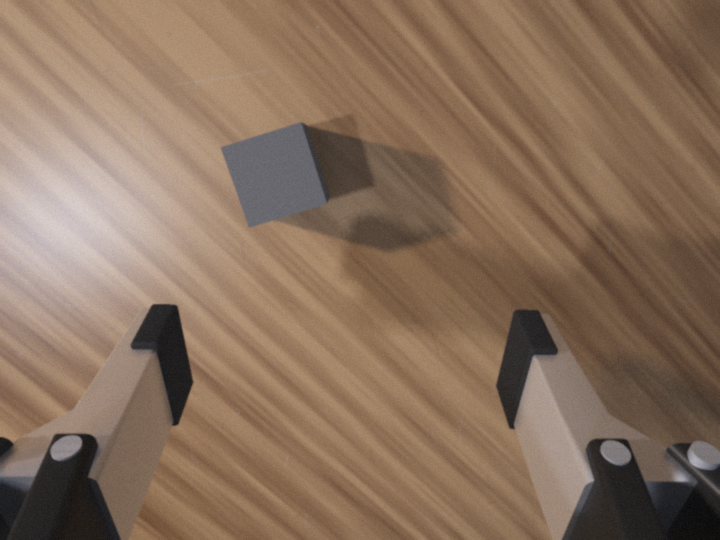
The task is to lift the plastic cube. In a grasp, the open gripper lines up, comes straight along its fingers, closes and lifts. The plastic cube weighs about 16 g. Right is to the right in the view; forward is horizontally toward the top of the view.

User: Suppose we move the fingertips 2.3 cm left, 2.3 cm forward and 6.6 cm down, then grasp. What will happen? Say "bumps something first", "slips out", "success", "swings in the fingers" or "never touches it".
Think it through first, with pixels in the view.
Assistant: Open fingertips: [174, 217] and [391, 221]
Their height above the table: 0.9 cm
Way in: clear.
The fingers overlap it by 1.7 cm from their tips.
Width at the pads: 2.8 cm
Once gripped, the pads press on it about 10° from head-on.
Weight: about 16 g
Center of mass: [280, 174]
The pads can hold that.
Answer: success

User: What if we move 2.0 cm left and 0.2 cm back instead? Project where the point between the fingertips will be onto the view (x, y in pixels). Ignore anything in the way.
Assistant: [264, 356]

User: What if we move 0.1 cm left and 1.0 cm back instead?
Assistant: [341, 384]

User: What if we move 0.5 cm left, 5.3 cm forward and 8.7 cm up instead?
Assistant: [233, 45]

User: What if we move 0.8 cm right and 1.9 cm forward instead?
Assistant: [379, 273]

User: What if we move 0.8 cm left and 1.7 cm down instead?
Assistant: [319, 324]

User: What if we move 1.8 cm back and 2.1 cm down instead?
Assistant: [346, 380]
